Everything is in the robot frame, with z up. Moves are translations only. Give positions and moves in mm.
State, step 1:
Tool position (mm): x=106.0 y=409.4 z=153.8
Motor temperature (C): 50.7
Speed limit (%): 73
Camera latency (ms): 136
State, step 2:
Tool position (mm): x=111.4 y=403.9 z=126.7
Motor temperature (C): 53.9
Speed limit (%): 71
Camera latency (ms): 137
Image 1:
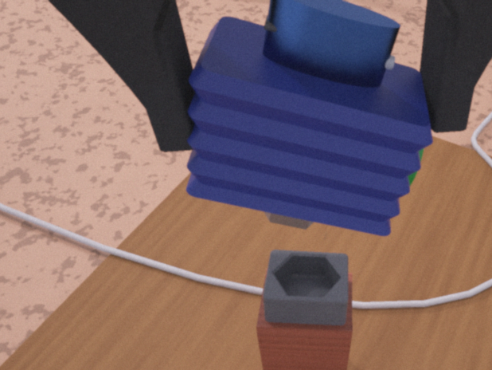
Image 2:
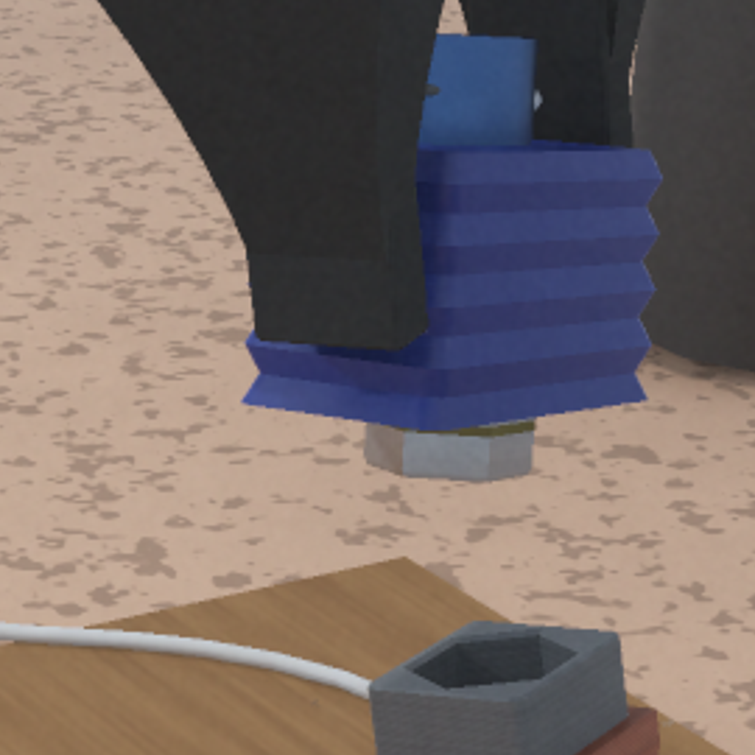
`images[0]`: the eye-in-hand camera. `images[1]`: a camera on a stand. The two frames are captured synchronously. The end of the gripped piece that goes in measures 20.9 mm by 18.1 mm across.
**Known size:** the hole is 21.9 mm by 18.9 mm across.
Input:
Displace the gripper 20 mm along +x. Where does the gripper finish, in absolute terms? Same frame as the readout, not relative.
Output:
x=131.4 y=403.9 z=126.7
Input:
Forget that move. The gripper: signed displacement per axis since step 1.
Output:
x=5.4 y=-5.5 z=-27.1
